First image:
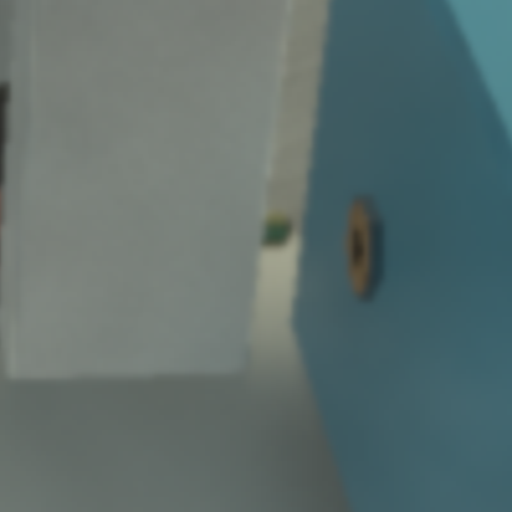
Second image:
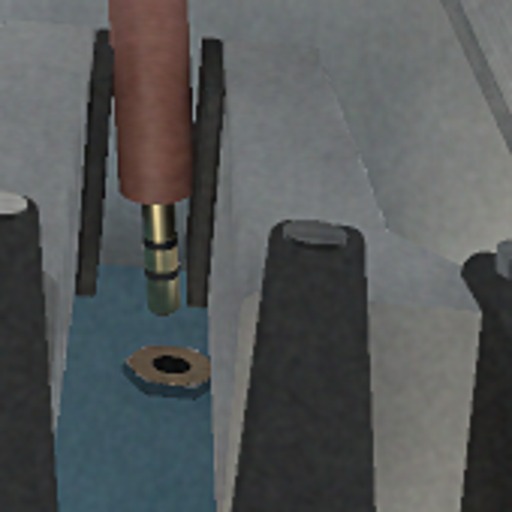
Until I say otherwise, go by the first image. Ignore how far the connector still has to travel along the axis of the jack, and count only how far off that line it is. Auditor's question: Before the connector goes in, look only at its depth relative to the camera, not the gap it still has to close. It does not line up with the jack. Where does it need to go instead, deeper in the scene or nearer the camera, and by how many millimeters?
Deeper in the scene, 3 mm

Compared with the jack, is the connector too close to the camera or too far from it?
Too close

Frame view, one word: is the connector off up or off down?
up

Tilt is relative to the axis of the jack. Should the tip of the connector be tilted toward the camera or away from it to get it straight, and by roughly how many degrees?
Toward the camera, 9°
